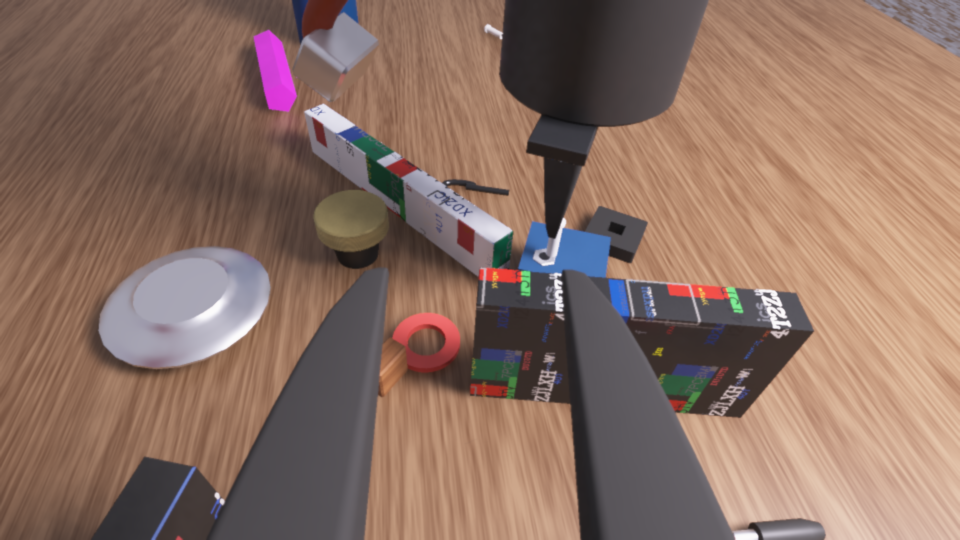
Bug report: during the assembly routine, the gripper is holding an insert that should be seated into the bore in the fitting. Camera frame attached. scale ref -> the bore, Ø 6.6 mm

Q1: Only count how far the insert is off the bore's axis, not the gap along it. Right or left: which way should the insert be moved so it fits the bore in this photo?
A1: left
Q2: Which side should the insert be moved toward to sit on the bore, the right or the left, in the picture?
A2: left
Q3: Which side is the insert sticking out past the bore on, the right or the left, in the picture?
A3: right
